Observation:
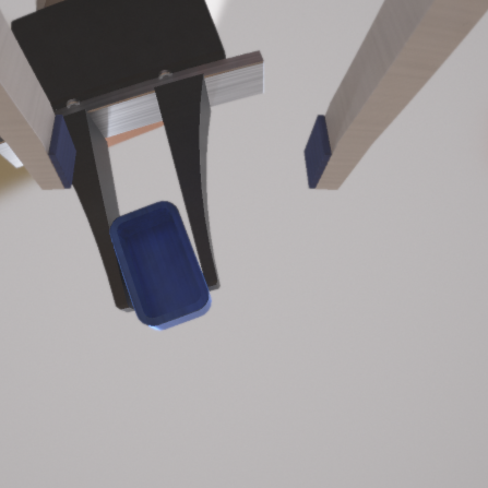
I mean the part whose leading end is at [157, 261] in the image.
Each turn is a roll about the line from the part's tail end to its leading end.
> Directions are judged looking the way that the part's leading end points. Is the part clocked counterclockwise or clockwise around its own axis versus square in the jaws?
Clockwise
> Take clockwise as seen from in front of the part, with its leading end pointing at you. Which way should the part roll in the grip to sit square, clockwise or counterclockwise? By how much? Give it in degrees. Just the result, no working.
Clockwise, 6.3 deg
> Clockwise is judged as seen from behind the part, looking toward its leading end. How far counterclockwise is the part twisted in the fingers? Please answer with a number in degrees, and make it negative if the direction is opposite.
-6.3
